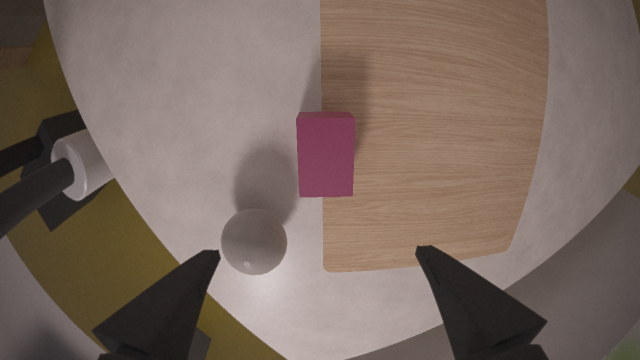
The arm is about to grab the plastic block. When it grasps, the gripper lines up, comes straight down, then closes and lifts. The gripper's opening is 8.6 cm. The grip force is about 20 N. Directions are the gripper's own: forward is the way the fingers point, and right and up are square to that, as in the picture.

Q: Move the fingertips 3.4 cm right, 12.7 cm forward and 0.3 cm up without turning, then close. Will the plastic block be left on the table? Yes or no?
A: Yes
